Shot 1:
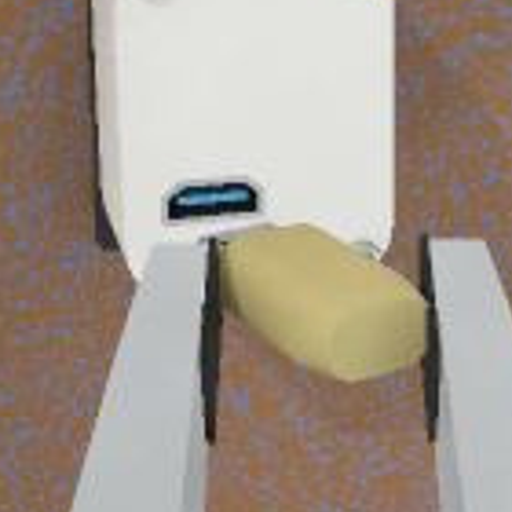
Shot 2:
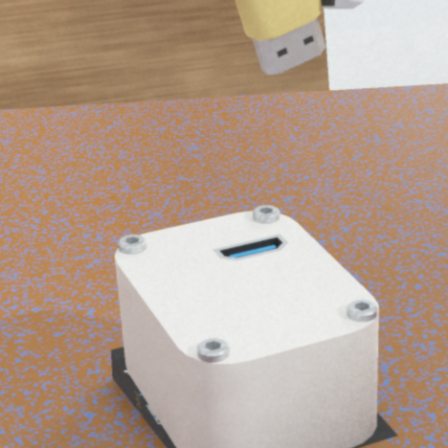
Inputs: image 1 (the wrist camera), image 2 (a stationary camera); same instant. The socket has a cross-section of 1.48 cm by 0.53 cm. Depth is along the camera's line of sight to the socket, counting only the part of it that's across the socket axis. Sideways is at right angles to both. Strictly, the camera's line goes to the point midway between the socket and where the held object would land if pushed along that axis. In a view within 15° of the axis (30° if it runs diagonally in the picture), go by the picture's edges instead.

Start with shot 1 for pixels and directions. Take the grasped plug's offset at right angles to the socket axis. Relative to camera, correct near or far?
Far
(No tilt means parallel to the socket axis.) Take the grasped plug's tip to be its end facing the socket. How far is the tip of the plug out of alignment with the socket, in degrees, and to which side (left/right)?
14 degrees, left
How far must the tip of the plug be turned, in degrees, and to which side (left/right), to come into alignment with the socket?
14 degrees, right
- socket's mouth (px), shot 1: (213, 200)
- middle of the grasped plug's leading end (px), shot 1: (235, 244)
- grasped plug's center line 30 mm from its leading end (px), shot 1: (361, 325)
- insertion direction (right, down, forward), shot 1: [-0.29, -0.21, 0.93]
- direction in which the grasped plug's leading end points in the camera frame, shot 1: [-0.53, -0.18, 0.83]
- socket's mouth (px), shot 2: (252, 248)
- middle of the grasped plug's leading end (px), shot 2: (296, 61)
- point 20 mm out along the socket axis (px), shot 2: (249, 169)
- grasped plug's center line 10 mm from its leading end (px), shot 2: (283, 18)
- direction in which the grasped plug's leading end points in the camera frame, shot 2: [0.23, 0.77, 0.60]
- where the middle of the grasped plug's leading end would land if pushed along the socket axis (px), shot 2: (300, 263)
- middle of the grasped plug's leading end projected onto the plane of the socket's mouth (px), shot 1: (170, 135)
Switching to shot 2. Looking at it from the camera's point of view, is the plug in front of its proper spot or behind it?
front
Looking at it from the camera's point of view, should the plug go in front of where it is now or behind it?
behind
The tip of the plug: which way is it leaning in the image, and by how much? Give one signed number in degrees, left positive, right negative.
-14°
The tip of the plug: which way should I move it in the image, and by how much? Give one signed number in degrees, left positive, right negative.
14°
